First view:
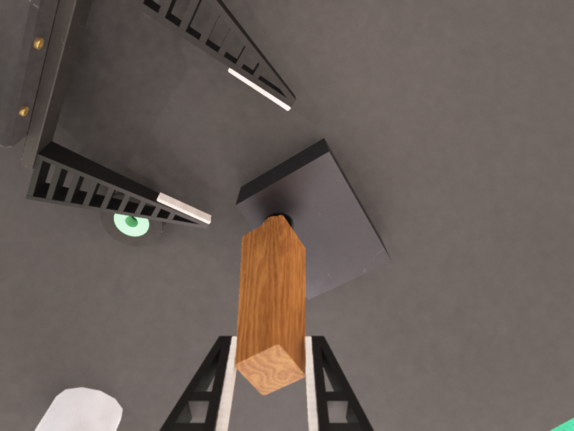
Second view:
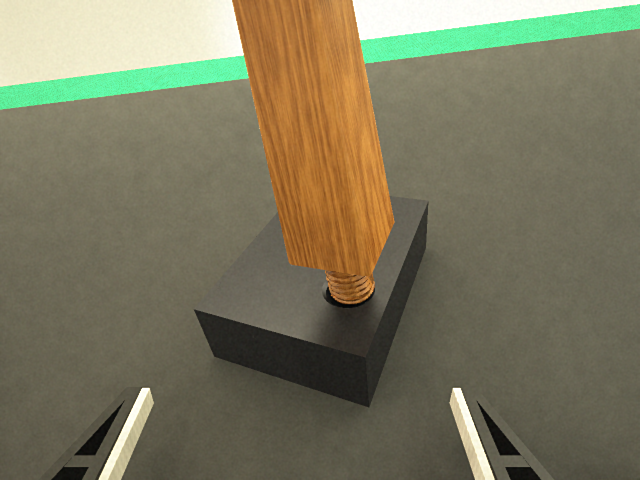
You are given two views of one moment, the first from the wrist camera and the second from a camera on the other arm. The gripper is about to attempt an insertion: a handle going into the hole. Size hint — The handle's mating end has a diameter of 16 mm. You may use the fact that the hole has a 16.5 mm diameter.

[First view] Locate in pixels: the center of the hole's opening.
[278, 225]
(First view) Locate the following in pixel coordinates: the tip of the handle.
[274, 226]
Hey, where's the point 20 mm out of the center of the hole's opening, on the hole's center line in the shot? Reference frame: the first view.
[278, 242]
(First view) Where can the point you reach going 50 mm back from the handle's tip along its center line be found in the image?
[273, 272]
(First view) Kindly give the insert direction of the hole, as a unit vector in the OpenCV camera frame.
[0.00, -0.48, 0.88]
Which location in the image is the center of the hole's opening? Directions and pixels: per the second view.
[348, 288]
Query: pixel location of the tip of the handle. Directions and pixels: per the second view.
[352, 288]
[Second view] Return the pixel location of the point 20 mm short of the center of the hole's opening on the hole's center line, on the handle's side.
[343, 244]
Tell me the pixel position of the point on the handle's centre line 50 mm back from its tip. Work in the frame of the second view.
[326, 162]
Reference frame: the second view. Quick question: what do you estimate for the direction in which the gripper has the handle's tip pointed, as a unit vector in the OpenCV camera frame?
[0.19, 0.76, 0.62]
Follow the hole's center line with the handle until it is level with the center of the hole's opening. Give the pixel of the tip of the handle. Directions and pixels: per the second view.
[352, 292]
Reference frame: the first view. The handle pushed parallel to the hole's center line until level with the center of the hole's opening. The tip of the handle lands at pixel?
[274, 225]
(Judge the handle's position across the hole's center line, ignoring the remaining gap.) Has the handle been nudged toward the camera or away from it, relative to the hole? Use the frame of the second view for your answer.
Toward it
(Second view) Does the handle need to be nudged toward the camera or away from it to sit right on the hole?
Away from it
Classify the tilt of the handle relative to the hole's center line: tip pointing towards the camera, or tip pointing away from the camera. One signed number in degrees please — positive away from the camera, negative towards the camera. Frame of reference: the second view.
2
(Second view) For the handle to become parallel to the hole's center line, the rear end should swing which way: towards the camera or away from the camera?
Away
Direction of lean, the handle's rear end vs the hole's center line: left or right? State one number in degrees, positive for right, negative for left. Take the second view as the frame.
-4
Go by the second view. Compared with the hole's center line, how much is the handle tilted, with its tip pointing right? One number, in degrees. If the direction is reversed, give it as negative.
4
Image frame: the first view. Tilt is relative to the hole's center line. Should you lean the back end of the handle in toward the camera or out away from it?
away
